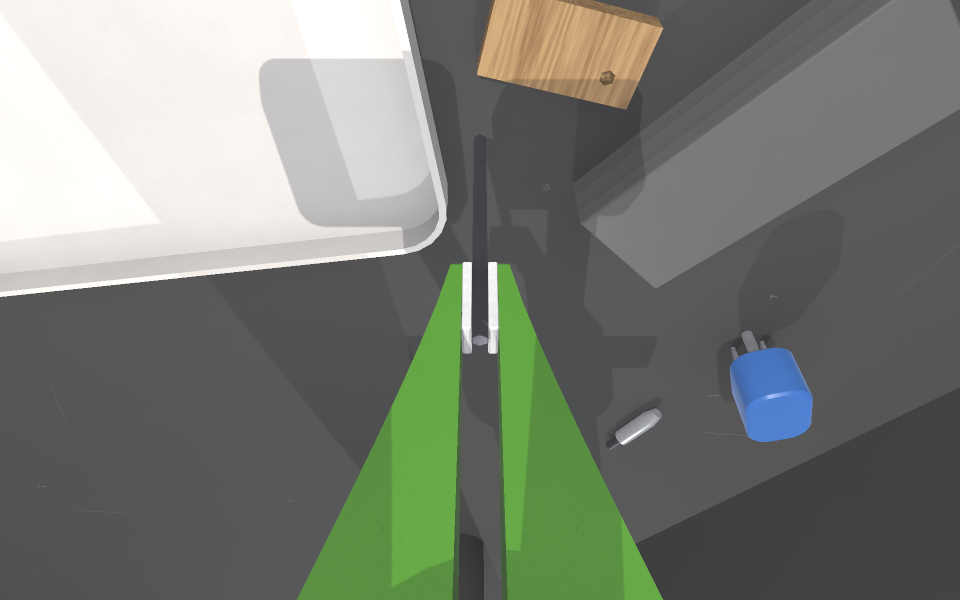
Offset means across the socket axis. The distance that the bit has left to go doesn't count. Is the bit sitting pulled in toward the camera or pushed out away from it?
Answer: Pushed out away from the camera, 3.3 mm.

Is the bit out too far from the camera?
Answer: Yes

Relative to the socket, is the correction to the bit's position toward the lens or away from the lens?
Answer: Toward the lens

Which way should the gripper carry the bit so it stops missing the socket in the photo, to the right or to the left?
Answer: It should carry it to the right.

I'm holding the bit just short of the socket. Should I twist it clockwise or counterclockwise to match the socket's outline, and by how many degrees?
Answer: Clockwise, 13 degrees.

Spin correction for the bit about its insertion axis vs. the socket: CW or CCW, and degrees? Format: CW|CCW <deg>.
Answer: CW 13
